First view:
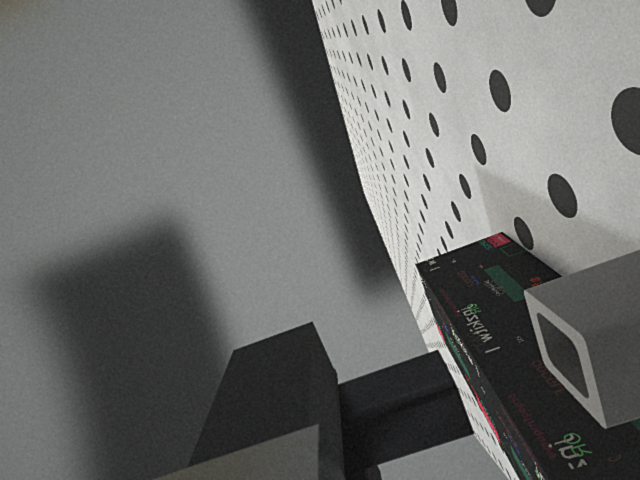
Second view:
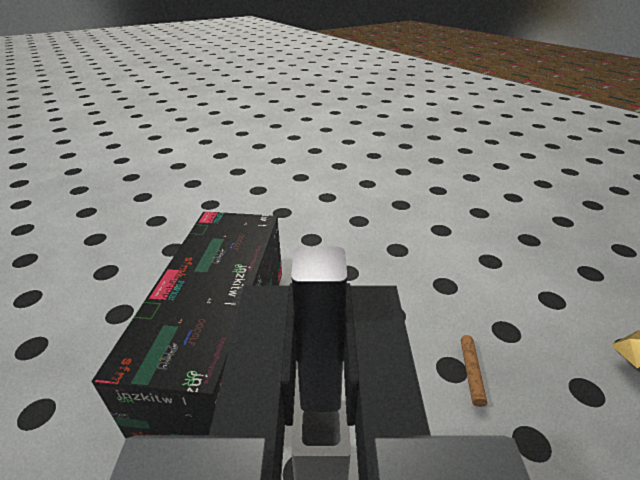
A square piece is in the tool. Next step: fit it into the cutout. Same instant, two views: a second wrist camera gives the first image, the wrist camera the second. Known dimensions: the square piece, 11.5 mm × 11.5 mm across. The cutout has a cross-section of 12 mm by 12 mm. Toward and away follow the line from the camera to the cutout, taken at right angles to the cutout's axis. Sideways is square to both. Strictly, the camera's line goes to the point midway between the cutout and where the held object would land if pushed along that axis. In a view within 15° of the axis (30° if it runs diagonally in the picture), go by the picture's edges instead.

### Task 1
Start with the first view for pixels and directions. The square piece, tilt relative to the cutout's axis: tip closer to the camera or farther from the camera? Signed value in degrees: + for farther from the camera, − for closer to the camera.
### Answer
0
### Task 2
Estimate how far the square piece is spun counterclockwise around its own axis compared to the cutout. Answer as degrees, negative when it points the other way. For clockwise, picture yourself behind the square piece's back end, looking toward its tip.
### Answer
0
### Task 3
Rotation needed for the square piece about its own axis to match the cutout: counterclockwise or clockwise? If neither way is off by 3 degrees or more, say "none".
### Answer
none
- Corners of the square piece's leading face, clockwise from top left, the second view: (301, 375), (339, 375), (341, 411), (299, 411)
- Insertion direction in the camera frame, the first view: [0.93, -0.36, -0.11]
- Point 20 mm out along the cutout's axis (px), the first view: (448, 390)
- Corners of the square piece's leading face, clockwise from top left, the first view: (436, 345), (456, 384), (476, 439), (454, 394)
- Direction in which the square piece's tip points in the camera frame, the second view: [0.01, 0.81, 0.59]
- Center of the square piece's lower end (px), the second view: (320, 392)
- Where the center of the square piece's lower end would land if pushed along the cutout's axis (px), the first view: (561, 354)
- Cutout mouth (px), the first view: (561, 353)
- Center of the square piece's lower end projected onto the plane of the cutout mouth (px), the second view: (320, 427)
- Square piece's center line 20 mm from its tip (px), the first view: (349, 425)
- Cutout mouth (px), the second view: (321, 426)
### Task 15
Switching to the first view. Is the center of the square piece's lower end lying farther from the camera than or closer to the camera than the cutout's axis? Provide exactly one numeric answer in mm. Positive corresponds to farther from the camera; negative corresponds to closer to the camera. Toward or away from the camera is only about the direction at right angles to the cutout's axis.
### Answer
0.0
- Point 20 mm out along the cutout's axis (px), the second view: (320, 390)
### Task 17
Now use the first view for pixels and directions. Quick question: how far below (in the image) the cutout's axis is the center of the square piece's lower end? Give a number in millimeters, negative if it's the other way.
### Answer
0.1
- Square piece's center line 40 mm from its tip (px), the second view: (319, 291)
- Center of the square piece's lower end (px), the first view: (455, 389)
